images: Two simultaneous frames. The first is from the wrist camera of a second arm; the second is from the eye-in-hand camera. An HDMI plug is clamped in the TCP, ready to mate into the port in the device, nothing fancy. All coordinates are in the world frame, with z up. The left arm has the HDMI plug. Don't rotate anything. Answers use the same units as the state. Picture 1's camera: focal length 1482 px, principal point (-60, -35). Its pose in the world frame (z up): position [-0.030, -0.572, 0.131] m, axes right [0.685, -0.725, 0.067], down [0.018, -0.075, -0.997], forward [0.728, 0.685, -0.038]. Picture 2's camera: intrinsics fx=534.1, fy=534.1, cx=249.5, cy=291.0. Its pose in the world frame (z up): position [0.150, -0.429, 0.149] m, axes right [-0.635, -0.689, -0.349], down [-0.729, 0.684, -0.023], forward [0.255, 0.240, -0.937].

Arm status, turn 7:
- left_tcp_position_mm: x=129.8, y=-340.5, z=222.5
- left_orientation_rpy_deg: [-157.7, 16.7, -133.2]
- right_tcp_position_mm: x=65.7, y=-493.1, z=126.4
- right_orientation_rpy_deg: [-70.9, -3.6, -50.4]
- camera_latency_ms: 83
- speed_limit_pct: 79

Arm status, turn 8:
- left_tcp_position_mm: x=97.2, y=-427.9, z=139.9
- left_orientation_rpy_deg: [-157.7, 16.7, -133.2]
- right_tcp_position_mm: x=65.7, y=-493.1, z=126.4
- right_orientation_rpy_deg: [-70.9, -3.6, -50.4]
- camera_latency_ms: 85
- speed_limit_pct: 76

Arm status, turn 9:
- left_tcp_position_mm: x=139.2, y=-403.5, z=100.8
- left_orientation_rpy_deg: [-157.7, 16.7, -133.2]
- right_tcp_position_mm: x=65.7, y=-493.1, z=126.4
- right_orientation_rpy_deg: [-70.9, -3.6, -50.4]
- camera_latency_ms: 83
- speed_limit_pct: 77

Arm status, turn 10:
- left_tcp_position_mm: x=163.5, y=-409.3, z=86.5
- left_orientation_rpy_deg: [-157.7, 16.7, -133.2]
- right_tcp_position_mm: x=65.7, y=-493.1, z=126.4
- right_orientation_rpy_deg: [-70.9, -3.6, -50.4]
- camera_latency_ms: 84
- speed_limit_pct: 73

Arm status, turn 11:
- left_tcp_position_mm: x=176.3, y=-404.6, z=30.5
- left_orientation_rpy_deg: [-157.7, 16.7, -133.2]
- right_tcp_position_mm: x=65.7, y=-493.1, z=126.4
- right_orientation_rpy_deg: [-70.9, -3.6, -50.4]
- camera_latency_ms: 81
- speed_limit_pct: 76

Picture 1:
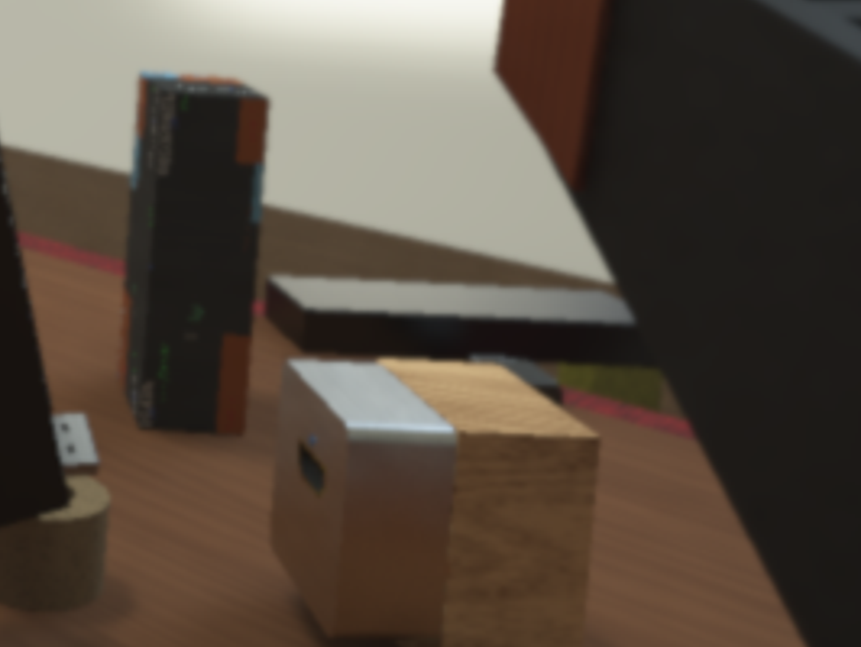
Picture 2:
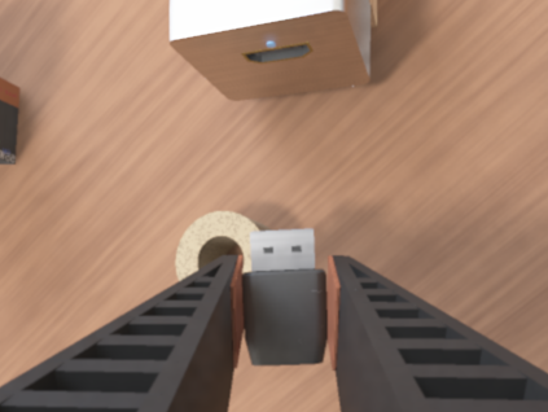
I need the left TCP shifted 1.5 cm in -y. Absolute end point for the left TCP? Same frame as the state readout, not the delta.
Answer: x=176.3, y=-419.6, z=30.5
